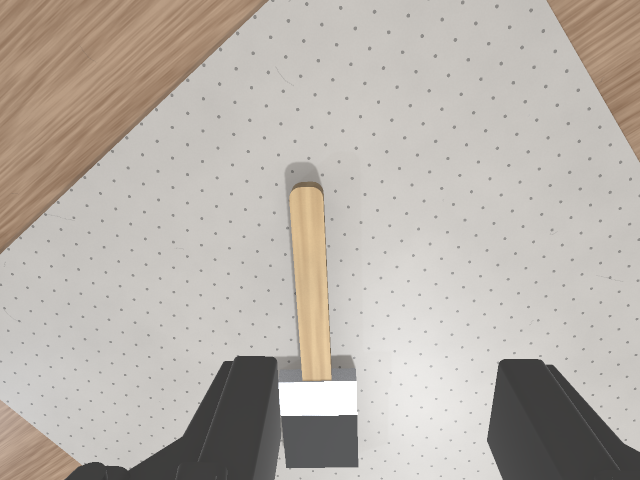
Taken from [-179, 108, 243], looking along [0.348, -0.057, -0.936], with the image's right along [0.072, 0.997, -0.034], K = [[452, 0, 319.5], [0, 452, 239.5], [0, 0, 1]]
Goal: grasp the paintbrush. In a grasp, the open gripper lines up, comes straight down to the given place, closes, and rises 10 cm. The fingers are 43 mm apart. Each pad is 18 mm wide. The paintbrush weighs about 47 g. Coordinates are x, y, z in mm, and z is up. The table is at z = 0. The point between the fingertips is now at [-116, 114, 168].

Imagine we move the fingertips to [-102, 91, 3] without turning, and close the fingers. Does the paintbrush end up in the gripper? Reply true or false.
true
